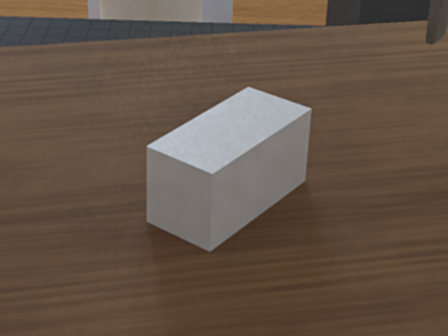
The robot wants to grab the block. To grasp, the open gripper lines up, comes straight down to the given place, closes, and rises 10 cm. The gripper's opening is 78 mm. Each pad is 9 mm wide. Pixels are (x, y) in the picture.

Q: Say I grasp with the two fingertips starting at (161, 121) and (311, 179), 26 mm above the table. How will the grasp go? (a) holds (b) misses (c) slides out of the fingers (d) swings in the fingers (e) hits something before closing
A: a
